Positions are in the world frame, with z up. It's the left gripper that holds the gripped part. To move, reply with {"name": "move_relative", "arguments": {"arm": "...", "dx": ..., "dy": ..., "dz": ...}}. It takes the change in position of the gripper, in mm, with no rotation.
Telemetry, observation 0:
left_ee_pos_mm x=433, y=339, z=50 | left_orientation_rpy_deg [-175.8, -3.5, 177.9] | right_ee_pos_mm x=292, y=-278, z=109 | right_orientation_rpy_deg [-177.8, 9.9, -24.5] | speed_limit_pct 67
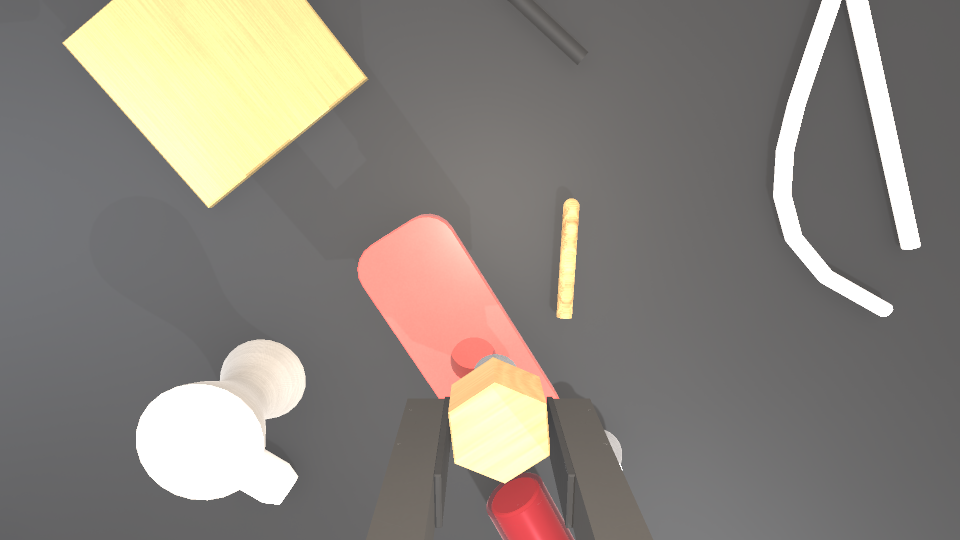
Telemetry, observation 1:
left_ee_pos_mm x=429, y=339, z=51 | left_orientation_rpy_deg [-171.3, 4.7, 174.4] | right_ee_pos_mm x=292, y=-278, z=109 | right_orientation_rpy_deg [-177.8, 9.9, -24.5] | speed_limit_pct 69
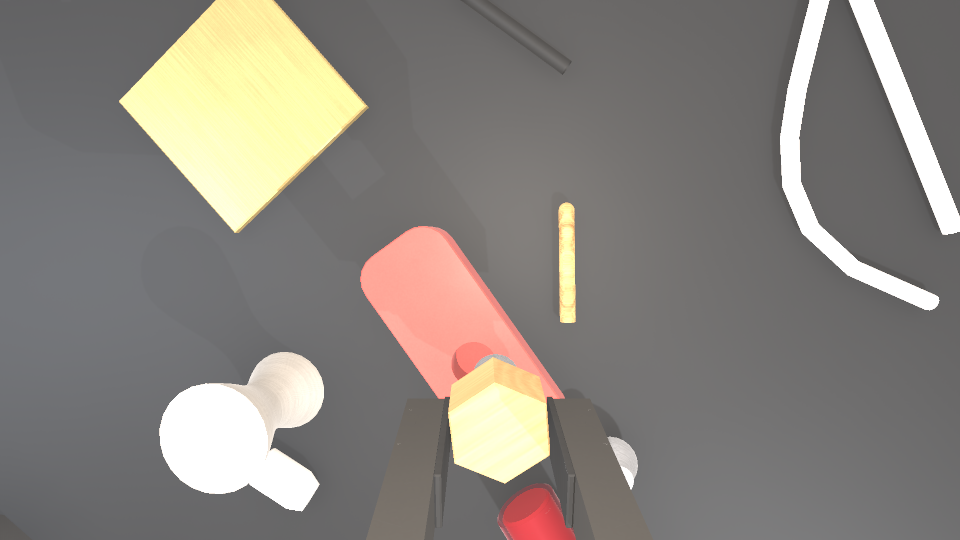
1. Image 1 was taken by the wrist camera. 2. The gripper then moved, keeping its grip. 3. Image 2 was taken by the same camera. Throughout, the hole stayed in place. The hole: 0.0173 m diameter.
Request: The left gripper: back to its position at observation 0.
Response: {"name": "move_relative", "arguments": {"arm": "left", "dx": 4, "dy": 0, "dz": -1}}
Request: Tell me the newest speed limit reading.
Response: 69%
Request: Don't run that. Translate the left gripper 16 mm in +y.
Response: {"name": "move_relative", "arguments": {"arm": "left", "dx": 0, "dy": 16, "dz": 0}}
